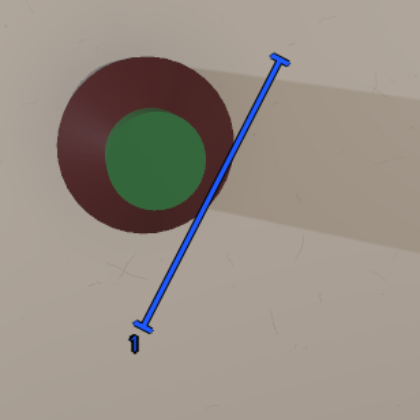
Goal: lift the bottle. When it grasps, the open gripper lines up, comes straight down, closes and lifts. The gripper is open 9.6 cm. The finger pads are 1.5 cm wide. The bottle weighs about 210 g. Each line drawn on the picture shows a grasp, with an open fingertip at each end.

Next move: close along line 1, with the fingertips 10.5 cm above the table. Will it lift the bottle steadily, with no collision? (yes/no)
no
